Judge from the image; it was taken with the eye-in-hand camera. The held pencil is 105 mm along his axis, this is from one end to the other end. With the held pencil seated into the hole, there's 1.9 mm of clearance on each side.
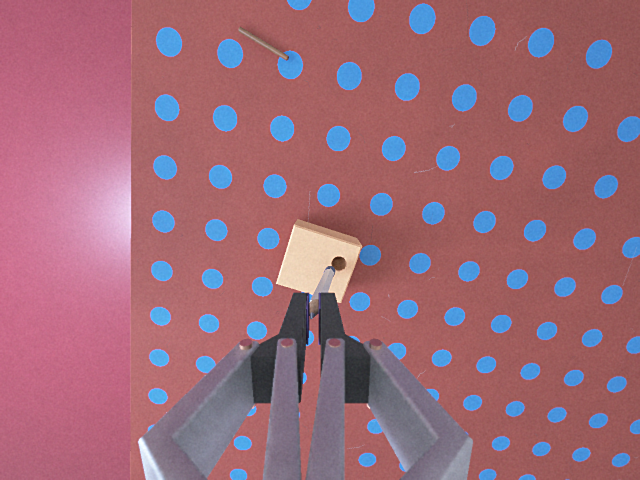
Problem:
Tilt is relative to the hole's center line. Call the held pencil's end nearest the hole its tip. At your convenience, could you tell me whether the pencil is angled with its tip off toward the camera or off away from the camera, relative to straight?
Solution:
Away
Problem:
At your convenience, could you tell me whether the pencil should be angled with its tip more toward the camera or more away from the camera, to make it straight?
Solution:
Toward
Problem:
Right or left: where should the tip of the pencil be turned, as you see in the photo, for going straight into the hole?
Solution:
left
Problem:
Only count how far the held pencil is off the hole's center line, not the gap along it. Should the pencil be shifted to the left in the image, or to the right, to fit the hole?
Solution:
It should be shifted to the right.
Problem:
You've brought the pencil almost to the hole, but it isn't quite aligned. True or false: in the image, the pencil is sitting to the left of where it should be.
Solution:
True
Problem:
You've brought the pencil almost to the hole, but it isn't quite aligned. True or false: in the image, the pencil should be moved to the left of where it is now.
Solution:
False
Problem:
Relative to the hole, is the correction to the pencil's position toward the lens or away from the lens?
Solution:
Toward the lens
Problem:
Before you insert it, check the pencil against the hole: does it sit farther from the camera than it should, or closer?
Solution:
Farther
